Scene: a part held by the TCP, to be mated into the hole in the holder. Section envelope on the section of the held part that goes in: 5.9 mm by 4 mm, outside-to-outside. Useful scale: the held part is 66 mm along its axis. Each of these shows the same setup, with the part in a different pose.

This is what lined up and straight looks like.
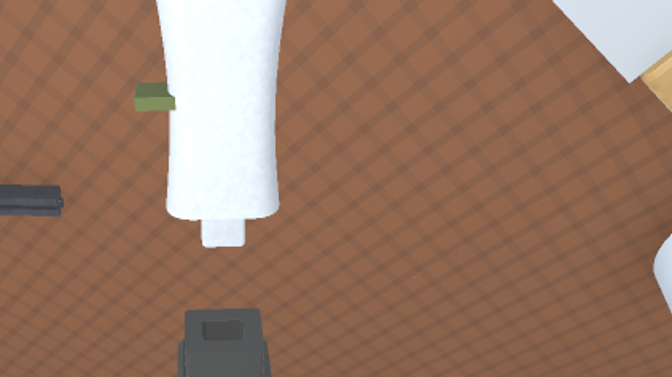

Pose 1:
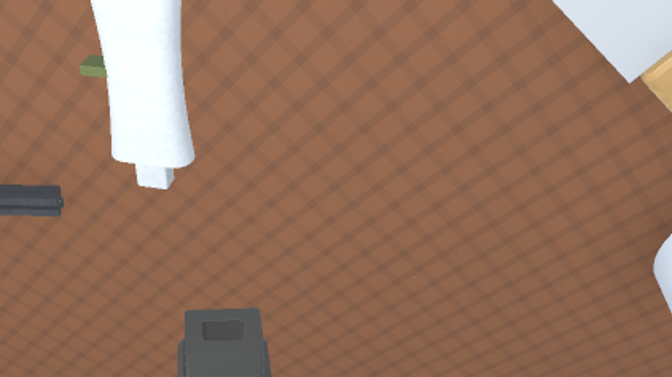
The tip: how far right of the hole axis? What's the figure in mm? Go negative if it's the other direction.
-10.0

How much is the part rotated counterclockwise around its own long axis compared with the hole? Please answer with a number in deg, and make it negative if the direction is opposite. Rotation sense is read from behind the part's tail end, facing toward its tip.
-18.6

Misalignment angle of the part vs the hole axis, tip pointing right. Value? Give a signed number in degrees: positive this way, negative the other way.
1.3

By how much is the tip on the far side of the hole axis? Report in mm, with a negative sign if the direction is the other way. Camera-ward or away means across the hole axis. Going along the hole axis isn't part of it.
32.7
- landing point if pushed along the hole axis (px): (159, 219)

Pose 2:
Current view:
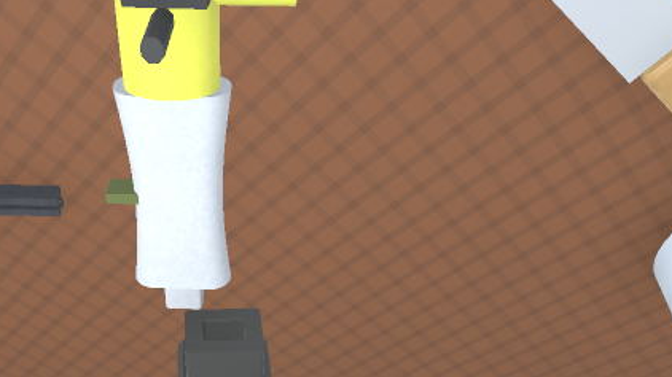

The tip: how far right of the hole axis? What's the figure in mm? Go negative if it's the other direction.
-6.0

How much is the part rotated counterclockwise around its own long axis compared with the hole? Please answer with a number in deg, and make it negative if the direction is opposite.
-5.4

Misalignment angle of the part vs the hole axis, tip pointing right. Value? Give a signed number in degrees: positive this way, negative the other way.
0.0

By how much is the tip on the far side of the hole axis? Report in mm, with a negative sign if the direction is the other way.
7.2
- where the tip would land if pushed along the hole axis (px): (185, 302)

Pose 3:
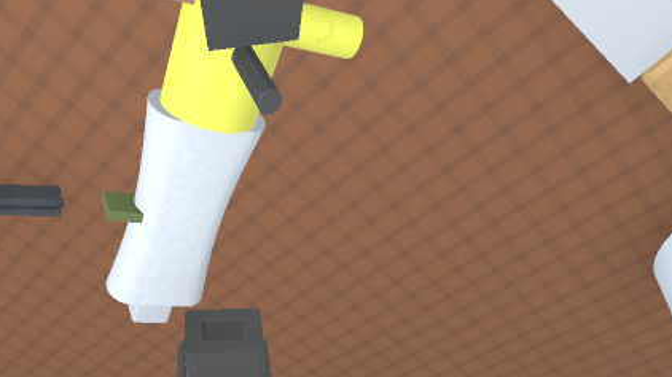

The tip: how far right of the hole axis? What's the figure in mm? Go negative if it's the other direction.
-11.7

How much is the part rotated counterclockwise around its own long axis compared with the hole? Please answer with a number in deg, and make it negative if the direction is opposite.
14.7

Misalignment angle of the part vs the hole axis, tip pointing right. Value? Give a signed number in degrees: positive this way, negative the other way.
-17.4

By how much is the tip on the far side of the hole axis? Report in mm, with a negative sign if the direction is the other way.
3.4
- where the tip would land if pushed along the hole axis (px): (148, 319)

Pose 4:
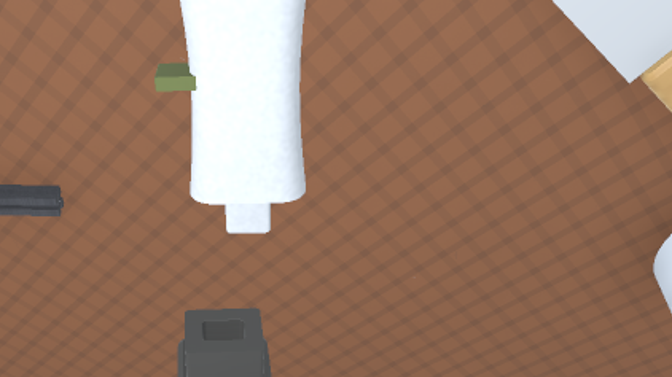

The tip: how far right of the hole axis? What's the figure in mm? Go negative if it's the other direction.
3.5

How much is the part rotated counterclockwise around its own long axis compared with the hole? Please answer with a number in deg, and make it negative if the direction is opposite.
-5.0

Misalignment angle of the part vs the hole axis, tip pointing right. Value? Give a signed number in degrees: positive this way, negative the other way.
2.7

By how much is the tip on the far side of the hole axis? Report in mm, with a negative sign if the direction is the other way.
-0.3
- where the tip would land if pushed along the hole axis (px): (245, 331)

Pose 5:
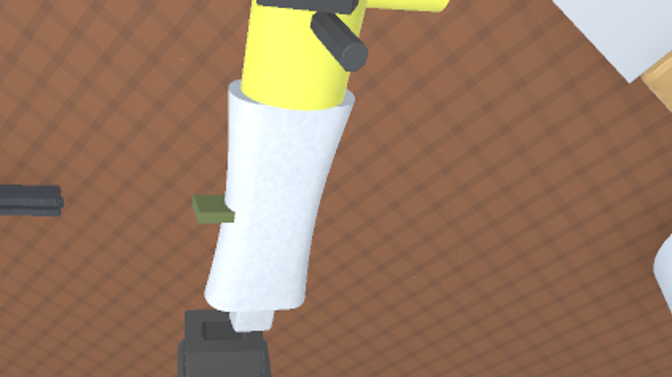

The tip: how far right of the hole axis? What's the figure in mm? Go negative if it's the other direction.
4.0

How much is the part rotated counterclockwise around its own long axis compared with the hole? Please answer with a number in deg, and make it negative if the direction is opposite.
10.4

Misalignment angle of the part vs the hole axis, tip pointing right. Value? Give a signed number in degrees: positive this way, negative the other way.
-6.8

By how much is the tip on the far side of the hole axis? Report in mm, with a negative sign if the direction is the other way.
-1.6
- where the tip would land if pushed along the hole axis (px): (249, 336)

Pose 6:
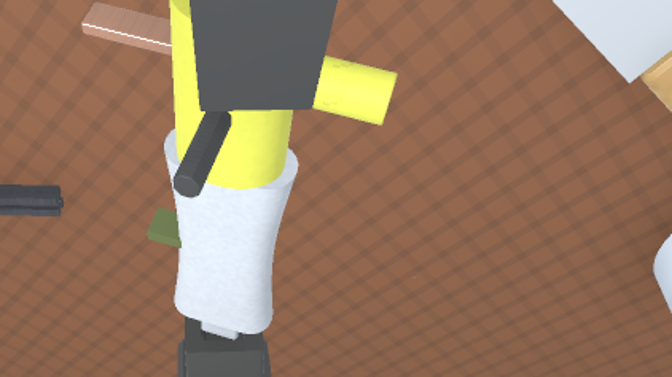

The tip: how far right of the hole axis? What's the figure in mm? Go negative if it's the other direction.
-0.2

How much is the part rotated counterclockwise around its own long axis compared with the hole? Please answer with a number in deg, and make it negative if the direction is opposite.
-20.4

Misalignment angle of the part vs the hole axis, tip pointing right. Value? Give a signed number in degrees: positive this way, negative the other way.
-1.8

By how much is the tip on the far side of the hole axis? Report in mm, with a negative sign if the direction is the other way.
-0.1
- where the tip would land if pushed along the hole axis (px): (222, 330)

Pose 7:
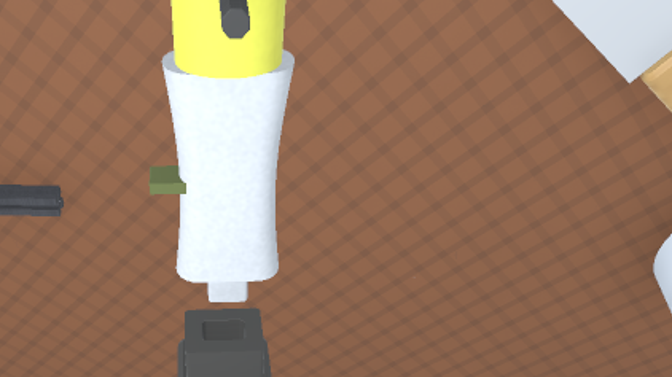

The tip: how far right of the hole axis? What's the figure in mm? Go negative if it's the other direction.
0.6

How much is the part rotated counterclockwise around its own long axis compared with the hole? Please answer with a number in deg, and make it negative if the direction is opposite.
0.0

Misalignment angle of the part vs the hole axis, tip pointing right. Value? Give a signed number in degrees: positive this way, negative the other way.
-0.2

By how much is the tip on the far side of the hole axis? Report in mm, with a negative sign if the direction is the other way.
1.9
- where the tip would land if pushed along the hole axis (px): (227, 321)
